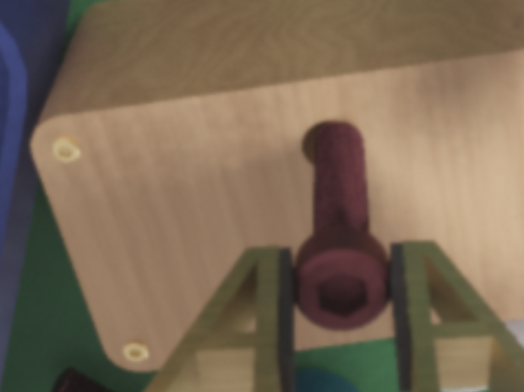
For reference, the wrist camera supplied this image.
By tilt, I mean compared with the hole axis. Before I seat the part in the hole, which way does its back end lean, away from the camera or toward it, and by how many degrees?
Toward the camera, by 4 degrees.

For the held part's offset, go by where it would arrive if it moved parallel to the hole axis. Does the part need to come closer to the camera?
No.

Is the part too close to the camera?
Yes.

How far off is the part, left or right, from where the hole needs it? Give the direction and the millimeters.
1 mm right

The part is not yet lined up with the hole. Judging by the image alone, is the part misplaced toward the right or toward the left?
Toward the right

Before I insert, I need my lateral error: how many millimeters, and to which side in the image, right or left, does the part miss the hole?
1 mm, right
